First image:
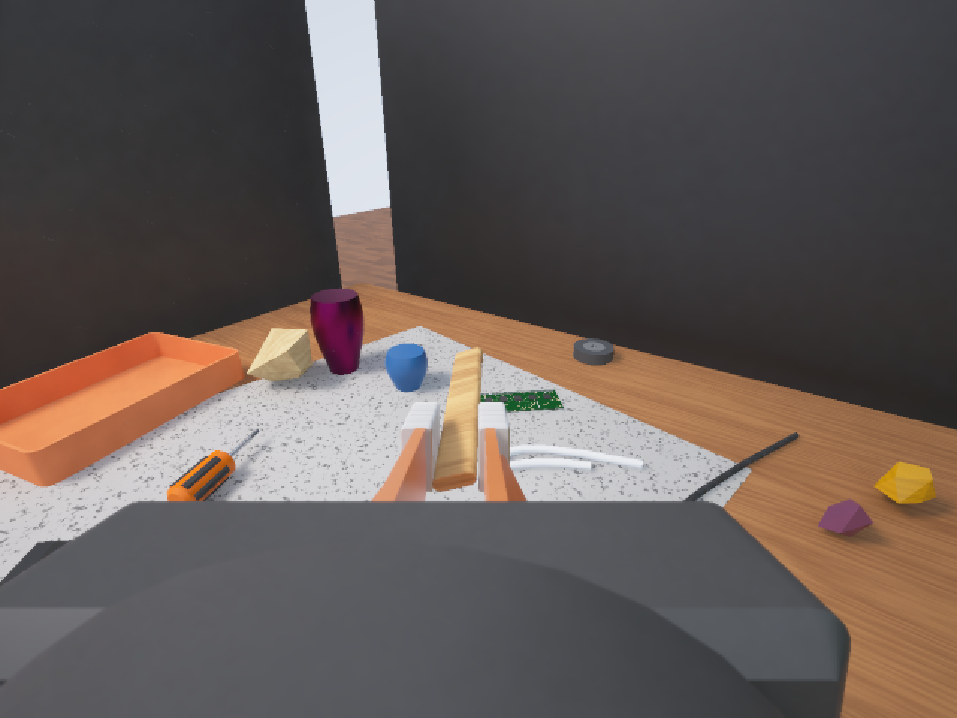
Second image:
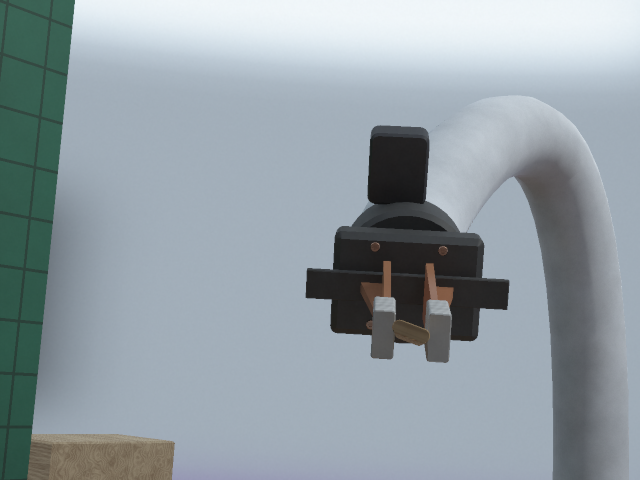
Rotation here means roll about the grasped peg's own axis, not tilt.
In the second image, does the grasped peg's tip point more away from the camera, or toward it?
toward
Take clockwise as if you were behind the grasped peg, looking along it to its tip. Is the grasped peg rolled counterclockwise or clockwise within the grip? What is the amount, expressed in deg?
counterclockwise, 17°
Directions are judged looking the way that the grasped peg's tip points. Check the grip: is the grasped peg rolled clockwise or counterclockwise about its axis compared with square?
counterclockwise
